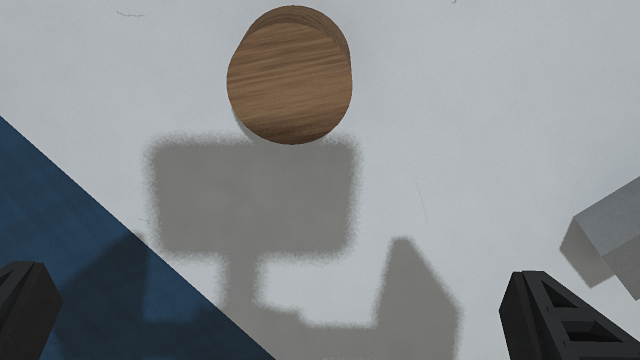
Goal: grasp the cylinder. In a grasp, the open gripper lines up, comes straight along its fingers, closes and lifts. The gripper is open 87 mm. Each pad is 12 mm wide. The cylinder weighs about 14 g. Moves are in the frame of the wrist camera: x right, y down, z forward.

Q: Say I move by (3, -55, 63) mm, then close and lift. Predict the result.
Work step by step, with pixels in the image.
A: Open fingertips: (159, 64) and (445, 67)
Their height above the table: 5 mm
Way in: clear.
The fingers overlap it by 21 mm from their tips.
Width at the pads: 34 mm
Once gripped, the pads press on it head-on.
Weight: about 14 g
Center of mass: (292, 73)
The pads can hold that.
Answer: It's held firmly, and lifts cleanly.

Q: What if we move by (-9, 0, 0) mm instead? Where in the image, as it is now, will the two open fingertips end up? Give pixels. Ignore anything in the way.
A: (10, 281) and (459, 290)

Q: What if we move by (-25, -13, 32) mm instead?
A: (13, 207) and (361, 213)

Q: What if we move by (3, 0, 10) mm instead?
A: (90, 273) and (502, 281)

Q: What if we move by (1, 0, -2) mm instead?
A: (57, 283) and (513, 292)
